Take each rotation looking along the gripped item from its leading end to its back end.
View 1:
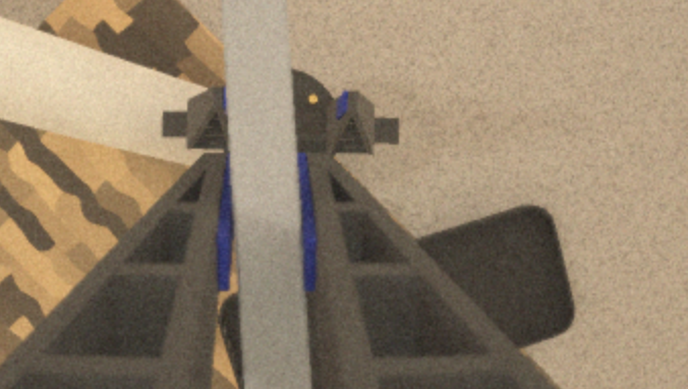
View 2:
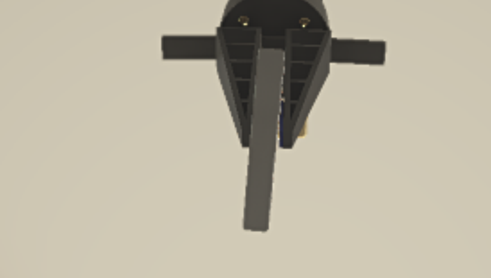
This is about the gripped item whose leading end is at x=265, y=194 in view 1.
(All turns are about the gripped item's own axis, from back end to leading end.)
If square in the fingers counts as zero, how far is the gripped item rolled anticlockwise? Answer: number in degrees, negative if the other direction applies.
-4
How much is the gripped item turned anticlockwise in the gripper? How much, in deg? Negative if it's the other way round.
-4
